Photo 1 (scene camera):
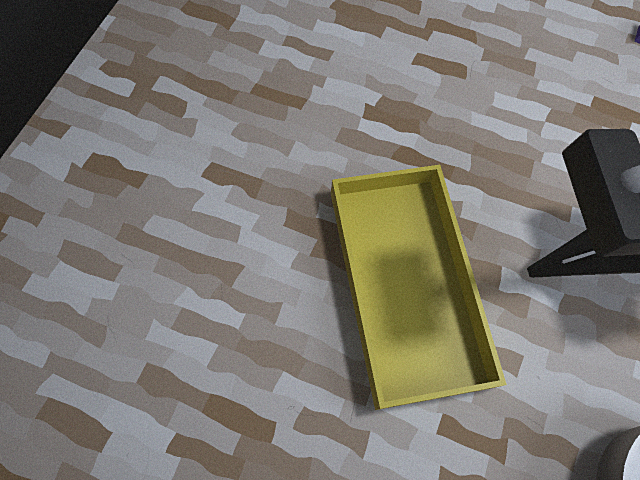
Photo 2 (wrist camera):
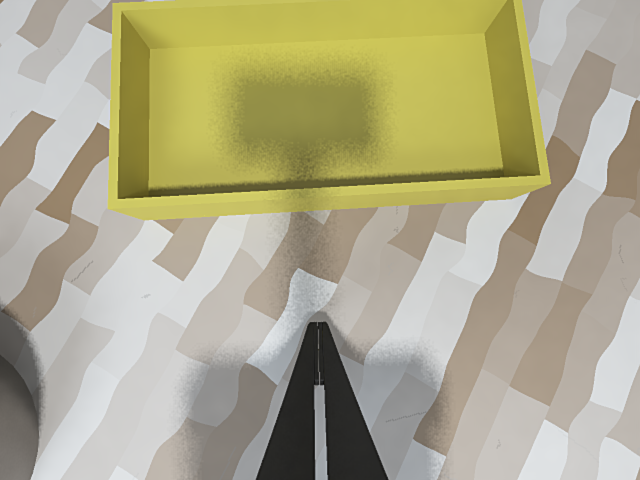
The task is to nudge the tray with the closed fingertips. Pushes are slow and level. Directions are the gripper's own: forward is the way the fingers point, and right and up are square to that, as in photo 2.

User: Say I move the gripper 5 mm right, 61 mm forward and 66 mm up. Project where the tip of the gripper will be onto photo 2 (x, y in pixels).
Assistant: [323, 140]

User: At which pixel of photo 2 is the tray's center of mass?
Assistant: [324, 113]

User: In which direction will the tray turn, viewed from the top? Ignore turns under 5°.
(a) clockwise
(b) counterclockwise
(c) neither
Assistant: c
